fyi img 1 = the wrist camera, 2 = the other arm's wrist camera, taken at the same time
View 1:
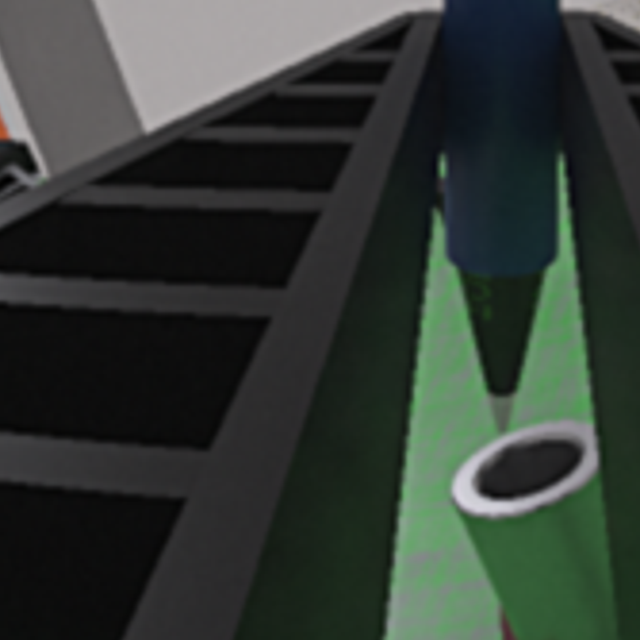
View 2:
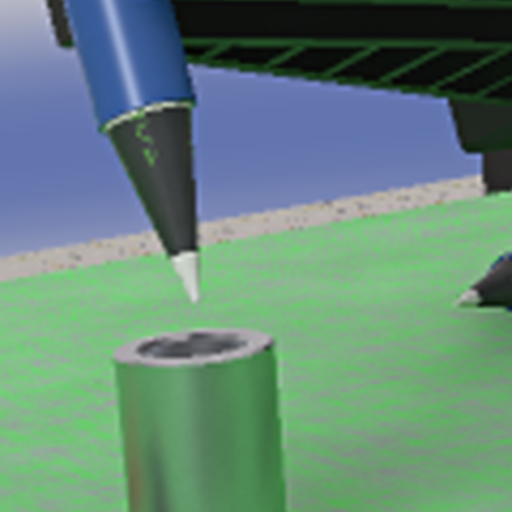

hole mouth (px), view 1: (528, 465)
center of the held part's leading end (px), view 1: (501, 430)
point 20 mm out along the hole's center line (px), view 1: (477, 339)
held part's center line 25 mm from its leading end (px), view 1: (501, 260)
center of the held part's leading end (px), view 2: (196, 301)
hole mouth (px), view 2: (193, 345)
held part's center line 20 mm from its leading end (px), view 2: (158, 159)
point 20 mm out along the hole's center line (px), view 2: (181, 198)
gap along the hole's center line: 6.2 mm
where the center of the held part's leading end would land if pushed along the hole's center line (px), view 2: (200, 346)
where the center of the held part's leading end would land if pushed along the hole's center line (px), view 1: (517, 468)

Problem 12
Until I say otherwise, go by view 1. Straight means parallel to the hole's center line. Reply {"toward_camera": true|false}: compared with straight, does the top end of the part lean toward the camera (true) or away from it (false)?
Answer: {"toward_camera": true}

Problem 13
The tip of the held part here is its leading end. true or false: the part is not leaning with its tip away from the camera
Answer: false

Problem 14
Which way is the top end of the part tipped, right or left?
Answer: It's tipped right.

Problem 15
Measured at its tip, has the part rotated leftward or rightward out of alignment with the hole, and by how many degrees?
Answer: Leftward, 19°

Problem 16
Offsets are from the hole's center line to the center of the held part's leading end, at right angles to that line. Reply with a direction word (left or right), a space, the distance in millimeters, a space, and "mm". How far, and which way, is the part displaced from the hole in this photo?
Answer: left 1.5 mm

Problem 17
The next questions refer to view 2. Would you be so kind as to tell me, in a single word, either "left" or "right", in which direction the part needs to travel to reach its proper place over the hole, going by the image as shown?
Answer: left

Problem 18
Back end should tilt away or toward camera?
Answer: toward

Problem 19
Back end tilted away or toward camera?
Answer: away
